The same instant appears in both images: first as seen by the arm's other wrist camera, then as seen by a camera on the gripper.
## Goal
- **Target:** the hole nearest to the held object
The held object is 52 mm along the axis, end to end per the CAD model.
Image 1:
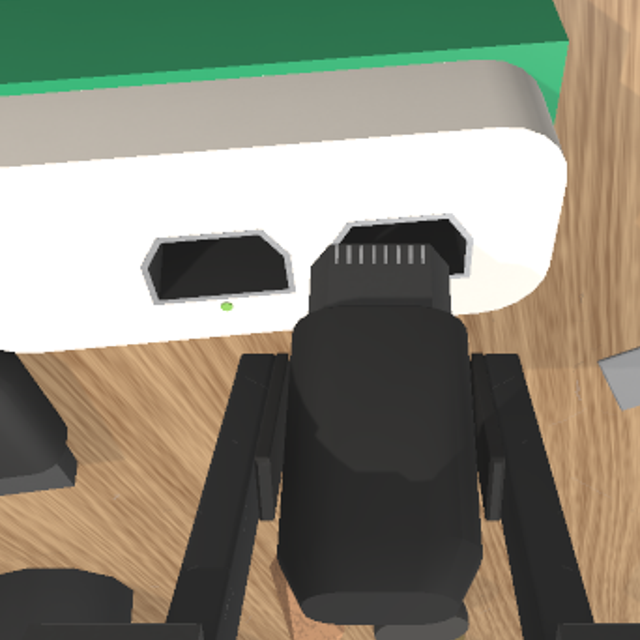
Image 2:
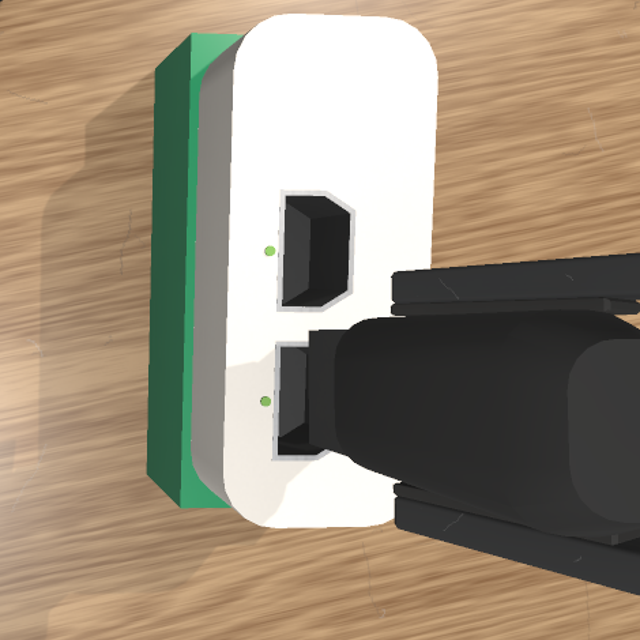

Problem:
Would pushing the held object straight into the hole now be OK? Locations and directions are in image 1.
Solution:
Not yet. Tilt the held object's back end 6 deg to the right and 3 deg nearer to the camera, pivoting on its tip. Move the held object 3.6 mm to the right and 2.7 mm further from the camera. Then slide it straight in.
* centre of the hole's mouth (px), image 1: [400, 251]
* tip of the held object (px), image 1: [379, 269]
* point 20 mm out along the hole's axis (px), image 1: [415, 350]
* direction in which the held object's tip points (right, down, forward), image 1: [0.00, -0.83, 0.55]
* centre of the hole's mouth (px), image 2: [311, 401]
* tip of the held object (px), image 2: [342, 387]
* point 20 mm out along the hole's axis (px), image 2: [382, 426]
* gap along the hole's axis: 5.7 mm
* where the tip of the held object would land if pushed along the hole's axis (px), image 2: [323, 381]
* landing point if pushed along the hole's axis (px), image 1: [376, 243]
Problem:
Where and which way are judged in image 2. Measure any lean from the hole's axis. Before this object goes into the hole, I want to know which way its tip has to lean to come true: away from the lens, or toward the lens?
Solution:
Toward the lens
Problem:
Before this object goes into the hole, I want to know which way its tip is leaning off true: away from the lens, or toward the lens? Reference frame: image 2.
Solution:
Away from the lens
